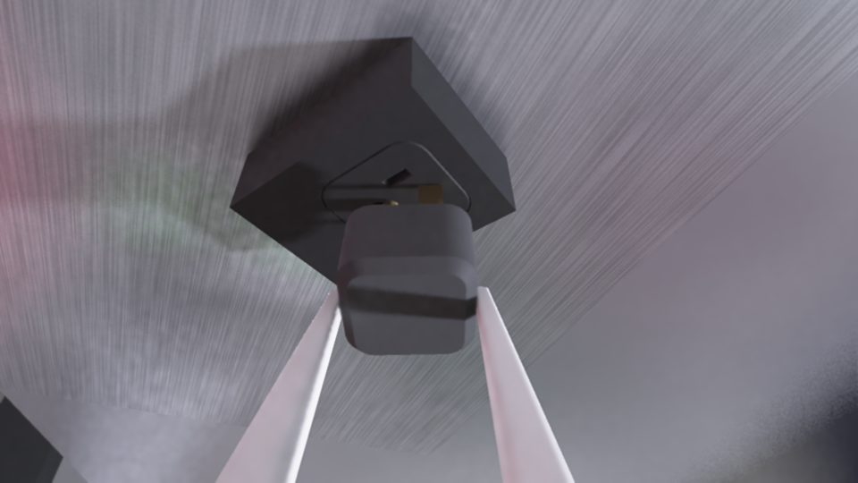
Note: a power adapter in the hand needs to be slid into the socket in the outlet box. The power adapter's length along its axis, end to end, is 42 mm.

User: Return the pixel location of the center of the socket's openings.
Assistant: (396, 201)
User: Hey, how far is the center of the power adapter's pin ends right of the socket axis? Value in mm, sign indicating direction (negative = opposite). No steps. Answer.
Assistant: +4.3
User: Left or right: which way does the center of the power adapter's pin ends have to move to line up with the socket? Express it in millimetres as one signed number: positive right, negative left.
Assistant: -4.3
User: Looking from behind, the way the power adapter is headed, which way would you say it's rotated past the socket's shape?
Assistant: Clockwise.
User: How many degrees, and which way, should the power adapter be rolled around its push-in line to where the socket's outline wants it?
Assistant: 35° counterclockwise.
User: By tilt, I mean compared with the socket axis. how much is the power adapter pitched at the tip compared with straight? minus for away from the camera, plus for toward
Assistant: -9°
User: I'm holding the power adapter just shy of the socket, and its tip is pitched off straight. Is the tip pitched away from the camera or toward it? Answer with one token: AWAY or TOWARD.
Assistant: AWAY
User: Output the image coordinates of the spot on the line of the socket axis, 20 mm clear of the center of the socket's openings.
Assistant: (394, 255)
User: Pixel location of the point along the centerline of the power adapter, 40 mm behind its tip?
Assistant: (408, 310)
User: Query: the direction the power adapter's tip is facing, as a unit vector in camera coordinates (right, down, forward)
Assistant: [-0.01, -0.62, 0.79]
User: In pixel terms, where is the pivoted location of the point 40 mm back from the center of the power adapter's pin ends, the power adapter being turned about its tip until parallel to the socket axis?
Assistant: (410, 328)
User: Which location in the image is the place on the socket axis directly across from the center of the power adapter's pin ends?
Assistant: (396, 204)
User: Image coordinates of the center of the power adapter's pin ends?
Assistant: (412, 206)
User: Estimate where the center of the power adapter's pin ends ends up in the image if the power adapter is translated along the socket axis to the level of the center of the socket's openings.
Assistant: (412, 203)
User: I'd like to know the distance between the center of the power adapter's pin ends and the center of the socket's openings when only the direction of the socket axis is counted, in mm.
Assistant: 1.2 mm
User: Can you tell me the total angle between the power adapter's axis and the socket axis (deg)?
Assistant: 9°
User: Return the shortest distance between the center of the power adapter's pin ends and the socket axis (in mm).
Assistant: 4.3 mm
